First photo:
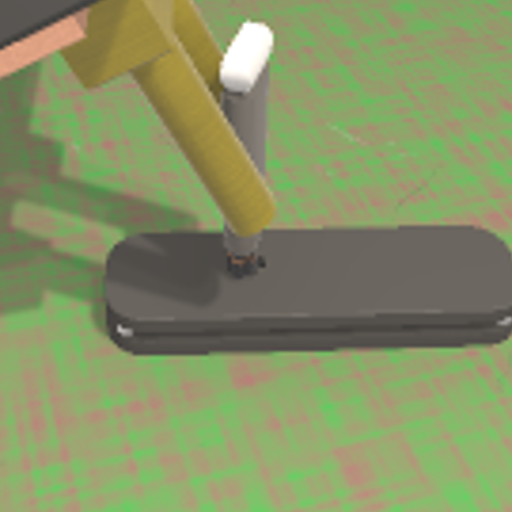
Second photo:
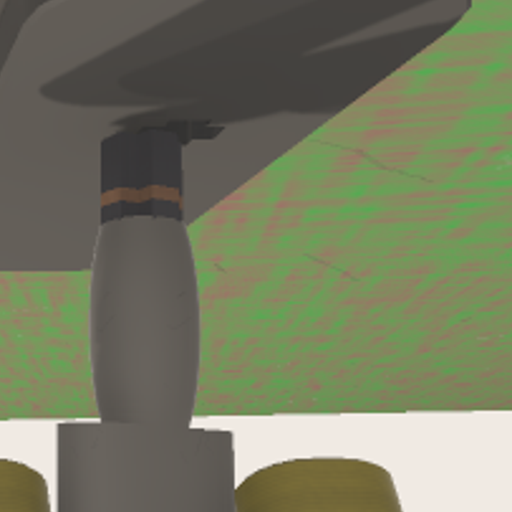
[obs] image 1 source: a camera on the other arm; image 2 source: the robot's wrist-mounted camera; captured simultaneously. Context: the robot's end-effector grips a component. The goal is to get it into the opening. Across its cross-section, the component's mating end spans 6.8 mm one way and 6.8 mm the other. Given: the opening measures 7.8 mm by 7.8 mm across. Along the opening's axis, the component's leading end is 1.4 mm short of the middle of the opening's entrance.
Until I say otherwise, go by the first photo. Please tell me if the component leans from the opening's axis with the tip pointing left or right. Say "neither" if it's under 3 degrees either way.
neither
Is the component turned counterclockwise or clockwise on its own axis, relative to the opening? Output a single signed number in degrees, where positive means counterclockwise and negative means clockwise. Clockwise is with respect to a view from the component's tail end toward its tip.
-22
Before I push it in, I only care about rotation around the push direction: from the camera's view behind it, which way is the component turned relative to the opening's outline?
Clockwise
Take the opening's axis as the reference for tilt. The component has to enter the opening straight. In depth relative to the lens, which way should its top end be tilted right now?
Away from the lens
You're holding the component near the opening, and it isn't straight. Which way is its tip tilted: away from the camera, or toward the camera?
away
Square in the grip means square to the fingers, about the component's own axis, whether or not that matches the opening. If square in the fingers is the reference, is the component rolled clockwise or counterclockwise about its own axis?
clockwise
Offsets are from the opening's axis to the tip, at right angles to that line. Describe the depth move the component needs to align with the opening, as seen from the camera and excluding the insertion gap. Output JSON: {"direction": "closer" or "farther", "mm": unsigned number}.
{"direction": "farther", "mm": 4.4}
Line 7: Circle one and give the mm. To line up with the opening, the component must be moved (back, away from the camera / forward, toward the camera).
Back, away from the camera, 4.4 mm
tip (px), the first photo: (241, 269)
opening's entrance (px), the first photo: (249, 262)
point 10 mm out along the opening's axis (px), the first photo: (250, 232)
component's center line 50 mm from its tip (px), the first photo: (245, 107)
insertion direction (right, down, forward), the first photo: [0.00, 0.83, 0.56]
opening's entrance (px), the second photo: (178, 133)
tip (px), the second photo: (141, 140)
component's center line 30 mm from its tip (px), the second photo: (146, 470)
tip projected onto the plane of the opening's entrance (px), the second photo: (140, 125)
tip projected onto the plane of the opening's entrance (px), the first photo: (241, 273)
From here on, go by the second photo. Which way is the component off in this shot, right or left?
It's off to the left.
